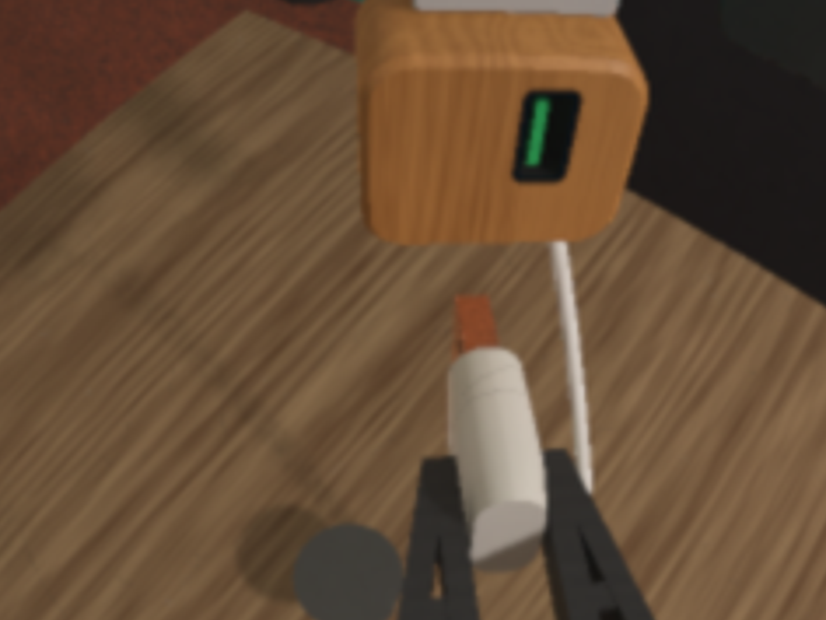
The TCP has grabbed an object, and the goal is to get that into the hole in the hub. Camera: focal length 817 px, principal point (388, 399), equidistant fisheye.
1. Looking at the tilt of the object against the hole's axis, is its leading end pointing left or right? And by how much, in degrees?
left, 3°

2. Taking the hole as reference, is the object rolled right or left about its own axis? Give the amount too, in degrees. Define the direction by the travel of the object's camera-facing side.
left, 1°

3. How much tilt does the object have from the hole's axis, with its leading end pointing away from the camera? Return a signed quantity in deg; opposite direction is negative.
8

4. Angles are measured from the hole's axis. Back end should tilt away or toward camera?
away

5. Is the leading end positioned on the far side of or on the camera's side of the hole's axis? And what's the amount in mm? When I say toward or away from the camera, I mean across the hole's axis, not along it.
far side, 23 mm

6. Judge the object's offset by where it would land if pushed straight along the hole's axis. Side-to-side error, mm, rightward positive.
-14 mm

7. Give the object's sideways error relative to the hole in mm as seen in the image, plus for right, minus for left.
-14 mm
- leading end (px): (469, 328)
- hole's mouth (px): (546, 138)
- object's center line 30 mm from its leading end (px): (503, 513)
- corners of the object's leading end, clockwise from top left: (454, 295), (488, 293), (482, 358), (451, 360)
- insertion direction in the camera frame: [-0.05, -0.84, 0.55]
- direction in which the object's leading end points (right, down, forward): [-0.06, -0.74, 0.67]
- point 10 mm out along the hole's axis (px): (562, 194)
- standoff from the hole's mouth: 8 mm
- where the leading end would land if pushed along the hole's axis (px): (462, 281)
